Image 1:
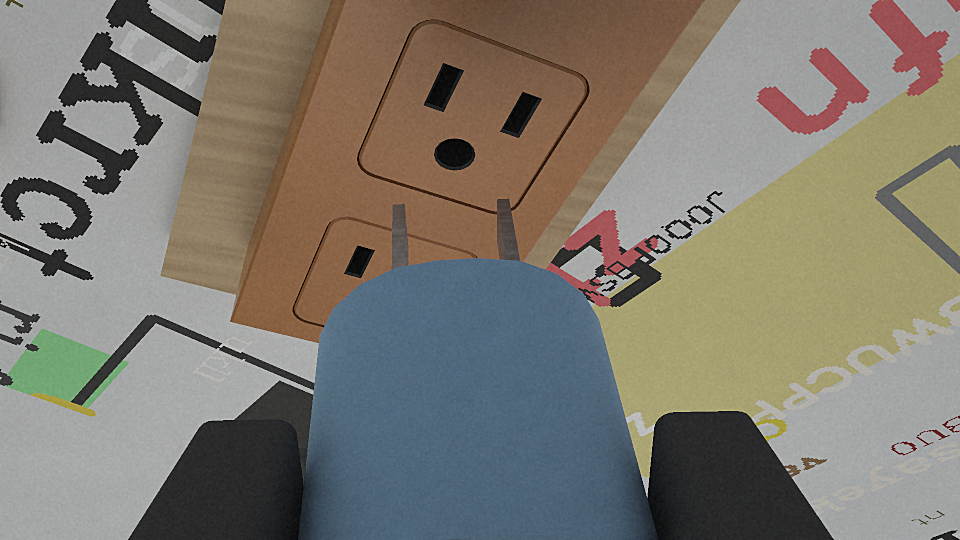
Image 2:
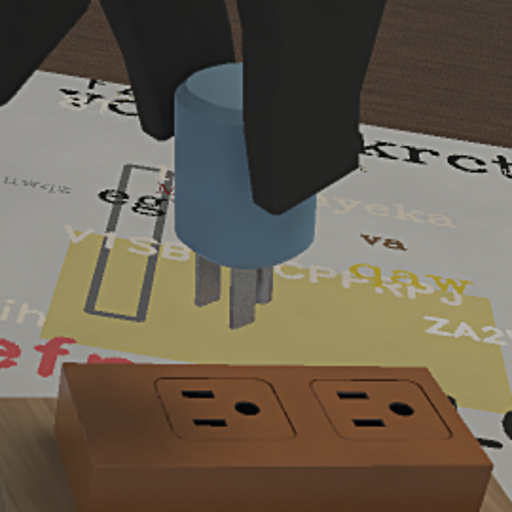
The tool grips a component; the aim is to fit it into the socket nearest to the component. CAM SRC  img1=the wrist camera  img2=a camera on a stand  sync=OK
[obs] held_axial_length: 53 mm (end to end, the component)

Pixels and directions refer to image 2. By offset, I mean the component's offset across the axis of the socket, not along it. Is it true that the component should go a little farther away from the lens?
Yes

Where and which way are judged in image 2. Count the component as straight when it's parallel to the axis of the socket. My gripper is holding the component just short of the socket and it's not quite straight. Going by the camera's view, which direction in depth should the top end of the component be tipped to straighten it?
Away from the camera

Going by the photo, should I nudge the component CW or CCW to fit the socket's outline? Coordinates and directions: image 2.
Nudge it 24° CW.

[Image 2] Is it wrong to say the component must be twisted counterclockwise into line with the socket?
Yes

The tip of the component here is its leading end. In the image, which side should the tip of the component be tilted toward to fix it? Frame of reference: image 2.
Left

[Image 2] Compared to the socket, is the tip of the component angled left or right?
Right.
